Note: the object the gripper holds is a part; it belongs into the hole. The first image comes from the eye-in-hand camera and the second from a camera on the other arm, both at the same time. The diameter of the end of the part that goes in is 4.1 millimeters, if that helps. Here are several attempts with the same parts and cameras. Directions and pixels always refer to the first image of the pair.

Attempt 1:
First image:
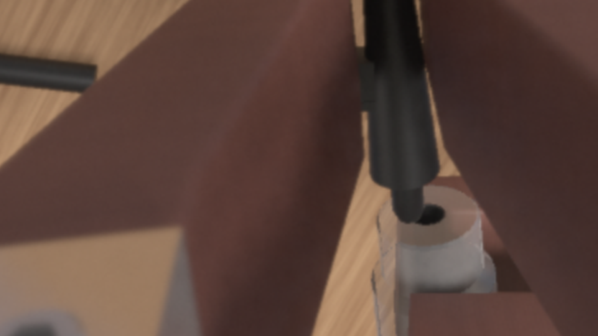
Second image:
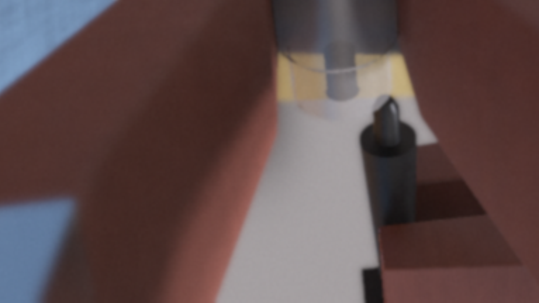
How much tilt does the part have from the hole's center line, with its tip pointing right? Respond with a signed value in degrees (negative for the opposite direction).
0
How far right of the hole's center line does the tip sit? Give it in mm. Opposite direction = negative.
-2.4
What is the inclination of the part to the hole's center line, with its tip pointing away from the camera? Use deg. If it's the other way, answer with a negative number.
0
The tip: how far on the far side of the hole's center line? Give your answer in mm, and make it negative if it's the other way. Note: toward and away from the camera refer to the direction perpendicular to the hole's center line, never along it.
-6.2
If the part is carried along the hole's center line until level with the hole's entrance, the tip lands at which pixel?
(411, 246)
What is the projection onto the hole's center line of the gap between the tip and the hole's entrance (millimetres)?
4.2 mm

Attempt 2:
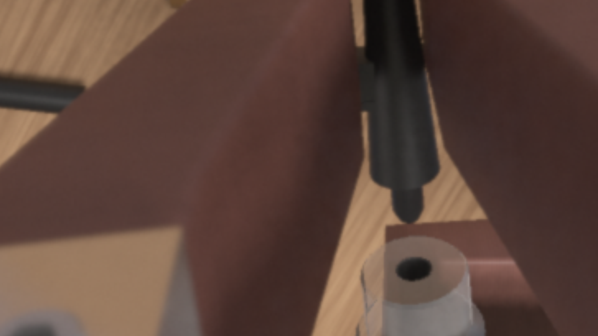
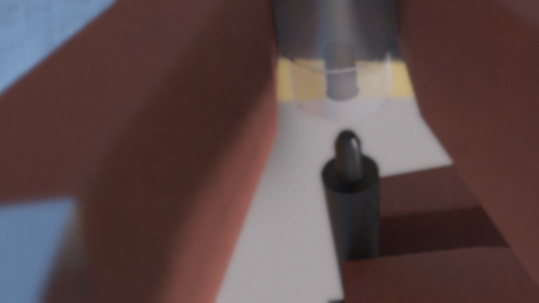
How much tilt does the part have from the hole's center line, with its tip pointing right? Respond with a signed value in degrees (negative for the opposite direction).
0
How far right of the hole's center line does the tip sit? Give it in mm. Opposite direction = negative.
0.0
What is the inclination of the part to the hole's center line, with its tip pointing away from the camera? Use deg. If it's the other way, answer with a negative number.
0
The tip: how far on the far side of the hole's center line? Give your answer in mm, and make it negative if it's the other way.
0.0
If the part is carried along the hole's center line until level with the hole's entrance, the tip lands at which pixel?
(414, 268)
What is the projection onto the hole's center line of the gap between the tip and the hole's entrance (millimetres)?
7.7 mm
